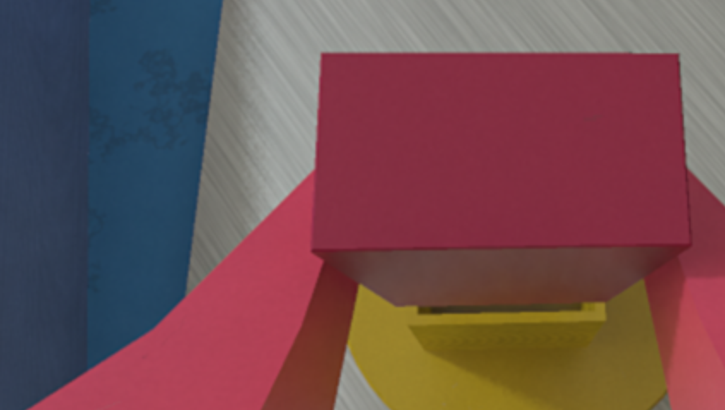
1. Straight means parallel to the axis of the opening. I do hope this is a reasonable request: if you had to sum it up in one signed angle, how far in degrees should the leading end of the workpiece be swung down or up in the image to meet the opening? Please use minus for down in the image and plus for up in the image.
-6°
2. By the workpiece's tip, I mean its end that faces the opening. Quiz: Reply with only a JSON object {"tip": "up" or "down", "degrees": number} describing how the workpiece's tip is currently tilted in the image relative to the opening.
{"tip": "up", "degrees": 6}
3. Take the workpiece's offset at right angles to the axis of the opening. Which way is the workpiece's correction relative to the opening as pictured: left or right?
Right
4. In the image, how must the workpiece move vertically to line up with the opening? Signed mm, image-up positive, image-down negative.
+6.3 mm
